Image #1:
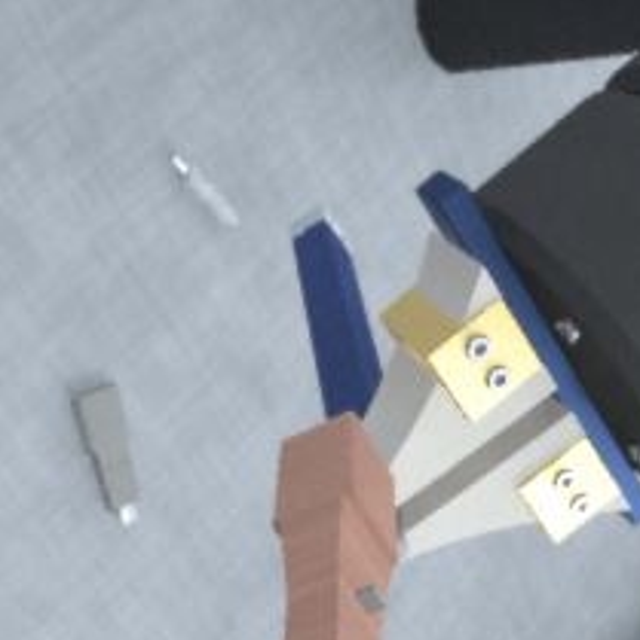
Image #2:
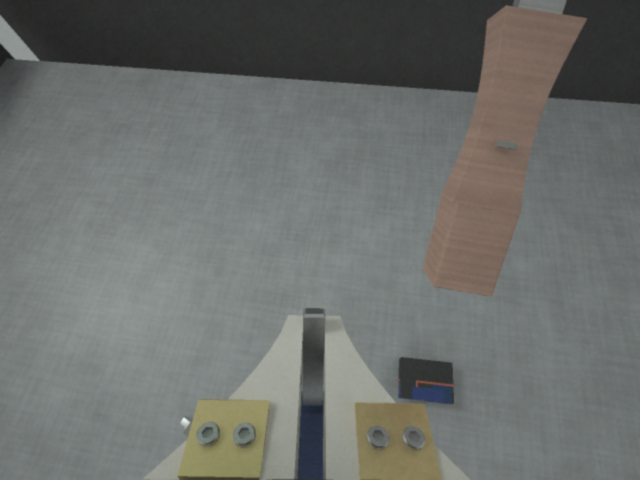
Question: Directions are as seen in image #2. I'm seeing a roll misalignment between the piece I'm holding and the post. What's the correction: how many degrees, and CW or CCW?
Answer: 6° CCW

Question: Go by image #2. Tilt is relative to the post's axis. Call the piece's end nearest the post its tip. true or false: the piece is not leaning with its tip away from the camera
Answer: true

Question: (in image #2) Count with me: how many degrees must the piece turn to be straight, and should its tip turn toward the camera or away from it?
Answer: 6 degrees, away from the camera.

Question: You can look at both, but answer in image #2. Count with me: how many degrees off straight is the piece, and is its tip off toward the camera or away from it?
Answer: 6 degrees, toward the camera.

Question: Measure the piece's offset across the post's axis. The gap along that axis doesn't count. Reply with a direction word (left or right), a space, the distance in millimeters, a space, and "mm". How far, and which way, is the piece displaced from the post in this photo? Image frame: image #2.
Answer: right 37.3 mm

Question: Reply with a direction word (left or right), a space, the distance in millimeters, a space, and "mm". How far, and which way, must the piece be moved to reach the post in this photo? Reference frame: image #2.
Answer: left 37.3 mm

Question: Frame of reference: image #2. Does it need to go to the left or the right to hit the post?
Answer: left

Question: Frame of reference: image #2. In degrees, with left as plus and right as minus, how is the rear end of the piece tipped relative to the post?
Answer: -7°

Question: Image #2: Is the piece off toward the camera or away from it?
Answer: toward

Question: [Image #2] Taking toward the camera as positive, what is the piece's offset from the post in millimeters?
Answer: 1.0 mm

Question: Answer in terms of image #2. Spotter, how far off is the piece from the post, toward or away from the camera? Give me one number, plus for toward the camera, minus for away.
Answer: +1.0 mm
